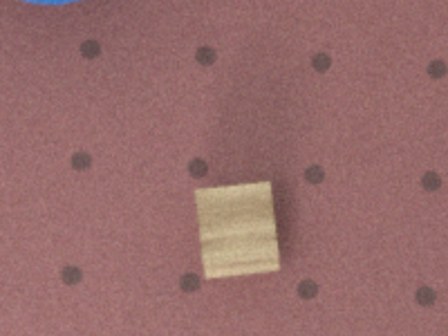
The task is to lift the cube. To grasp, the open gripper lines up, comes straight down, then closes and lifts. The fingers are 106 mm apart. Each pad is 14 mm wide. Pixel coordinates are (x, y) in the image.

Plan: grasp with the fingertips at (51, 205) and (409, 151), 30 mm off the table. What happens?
The fingers miss it, and close on air.
